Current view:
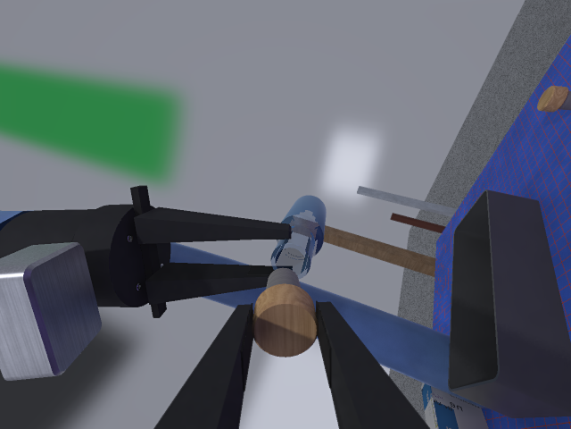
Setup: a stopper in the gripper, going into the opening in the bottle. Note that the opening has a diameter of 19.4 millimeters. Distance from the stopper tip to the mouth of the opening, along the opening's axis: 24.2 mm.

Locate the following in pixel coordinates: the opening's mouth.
(290, 262)
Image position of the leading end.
(283, 282)
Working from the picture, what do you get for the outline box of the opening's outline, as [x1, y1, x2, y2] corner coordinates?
[275, 247, 305, 276]
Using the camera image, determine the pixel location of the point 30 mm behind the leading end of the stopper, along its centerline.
(284, 318)
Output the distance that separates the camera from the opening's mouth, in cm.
16.3 cm
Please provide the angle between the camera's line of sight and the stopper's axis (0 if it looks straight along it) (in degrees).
30 degrees
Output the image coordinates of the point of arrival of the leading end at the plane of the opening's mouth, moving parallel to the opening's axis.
(290, 262)
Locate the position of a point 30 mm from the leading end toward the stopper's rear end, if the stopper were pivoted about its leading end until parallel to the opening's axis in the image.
(270, 317)
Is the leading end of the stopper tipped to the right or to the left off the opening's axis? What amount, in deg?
left, 11 degrees
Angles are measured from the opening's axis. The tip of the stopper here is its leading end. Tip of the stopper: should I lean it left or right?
Right.
